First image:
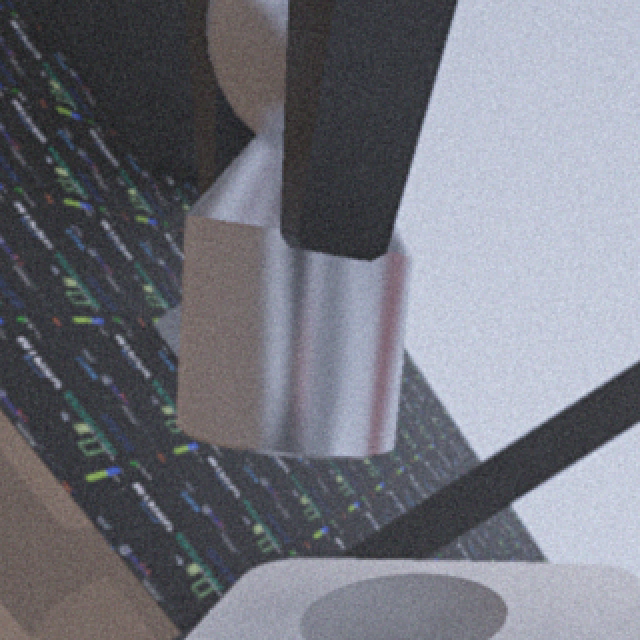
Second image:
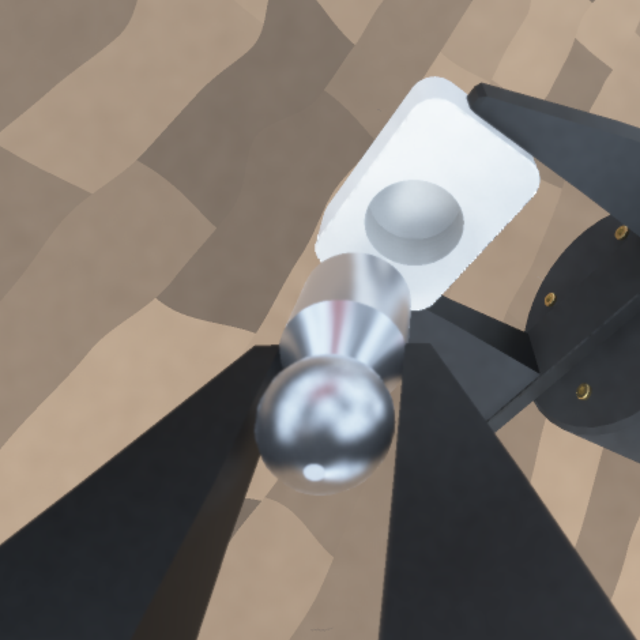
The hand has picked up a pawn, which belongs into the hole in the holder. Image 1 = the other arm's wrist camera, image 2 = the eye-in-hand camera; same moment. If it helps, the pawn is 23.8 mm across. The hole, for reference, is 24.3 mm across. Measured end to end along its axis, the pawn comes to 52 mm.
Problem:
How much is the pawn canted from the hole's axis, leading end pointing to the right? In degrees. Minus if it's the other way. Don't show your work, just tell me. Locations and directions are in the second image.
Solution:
2

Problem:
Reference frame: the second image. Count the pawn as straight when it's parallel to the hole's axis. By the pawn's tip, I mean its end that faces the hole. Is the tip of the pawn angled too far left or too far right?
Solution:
Too far right

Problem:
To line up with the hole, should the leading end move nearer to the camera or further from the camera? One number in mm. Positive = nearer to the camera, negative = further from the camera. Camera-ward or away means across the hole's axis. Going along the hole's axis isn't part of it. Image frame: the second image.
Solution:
9

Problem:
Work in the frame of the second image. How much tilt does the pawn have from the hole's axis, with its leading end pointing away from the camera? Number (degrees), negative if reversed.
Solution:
10

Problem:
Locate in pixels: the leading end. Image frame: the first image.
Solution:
(289, 437)

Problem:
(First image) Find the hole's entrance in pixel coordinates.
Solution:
(406, 613)

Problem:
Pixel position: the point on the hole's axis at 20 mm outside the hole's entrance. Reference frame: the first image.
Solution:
(396, 452)

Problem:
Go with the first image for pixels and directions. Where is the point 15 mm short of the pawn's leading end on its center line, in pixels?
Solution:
(299, 306)

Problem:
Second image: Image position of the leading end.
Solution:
(357, 300)

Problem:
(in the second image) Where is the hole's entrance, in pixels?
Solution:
(414, 224)

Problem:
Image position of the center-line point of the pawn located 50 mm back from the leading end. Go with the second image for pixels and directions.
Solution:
(316, 464)

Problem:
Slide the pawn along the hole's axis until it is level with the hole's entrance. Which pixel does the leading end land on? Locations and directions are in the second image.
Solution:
(364, 251)

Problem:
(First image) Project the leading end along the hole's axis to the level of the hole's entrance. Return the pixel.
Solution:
(306, 592)

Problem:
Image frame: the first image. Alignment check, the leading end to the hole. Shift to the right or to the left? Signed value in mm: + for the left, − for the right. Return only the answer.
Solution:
-12

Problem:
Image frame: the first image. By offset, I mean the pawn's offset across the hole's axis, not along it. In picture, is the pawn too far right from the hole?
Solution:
No
